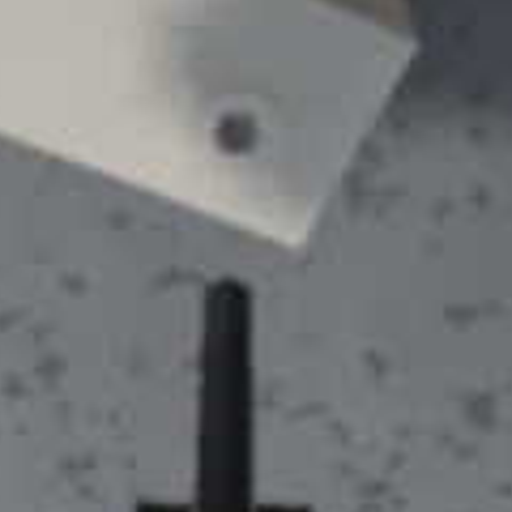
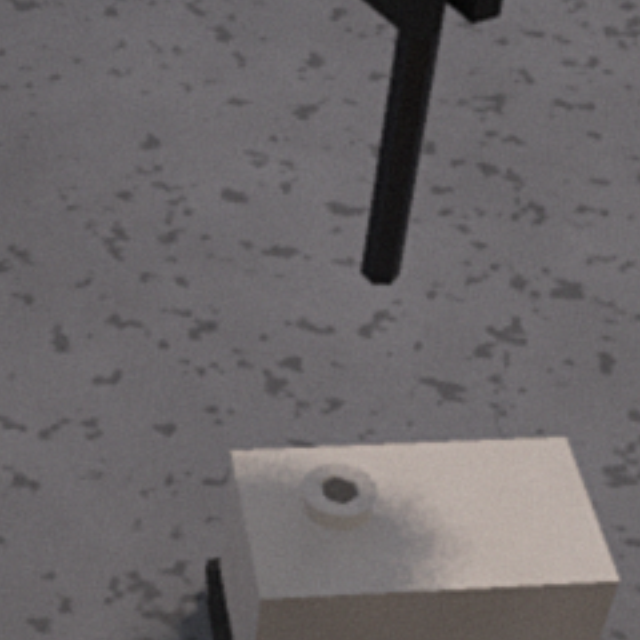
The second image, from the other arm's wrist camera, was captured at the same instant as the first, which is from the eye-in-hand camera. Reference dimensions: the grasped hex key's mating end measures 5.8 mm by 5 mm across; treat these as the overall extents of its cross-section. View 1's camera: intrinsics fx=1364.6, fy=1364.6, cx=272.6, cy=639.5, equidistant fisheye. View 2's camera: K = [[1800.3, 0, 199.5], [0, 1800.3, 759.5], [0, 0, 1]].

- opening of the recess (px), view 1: (237, 134)
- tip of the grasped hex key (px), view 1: (227, 297)
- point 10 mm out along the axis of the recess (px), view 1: (237, 167)
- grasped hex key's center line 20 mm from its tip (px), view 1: (225, 409)
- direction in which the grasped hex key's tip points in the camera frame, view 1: [-0.02, -0.72, 0.69]
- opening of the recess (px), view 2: (339, 489)
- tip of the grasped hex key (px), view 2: (379, 275)
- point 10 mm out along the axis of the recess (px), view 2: (347, 442)
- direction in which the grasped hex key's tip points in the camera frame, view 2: [-0.06, 0.63, 0.78]
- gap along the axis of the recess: 42 mm
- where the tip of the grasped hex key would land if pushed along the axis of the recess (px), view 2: (345, 489)
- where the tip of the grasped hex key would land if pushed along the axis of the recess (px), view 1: (231, 131)

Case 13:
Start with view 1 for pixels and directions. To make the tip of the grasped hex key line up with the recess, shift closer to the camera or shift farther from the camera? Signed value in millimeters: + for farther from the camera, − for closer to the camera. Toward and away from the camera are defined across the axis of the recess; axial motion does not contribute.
0

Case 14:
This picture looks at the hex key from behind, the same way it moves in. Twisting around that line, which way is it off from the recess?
Counterclockwise.

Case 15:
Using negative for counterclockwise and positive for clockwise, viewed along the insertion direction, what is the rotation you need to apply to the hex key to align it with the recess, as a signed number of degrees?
+24°
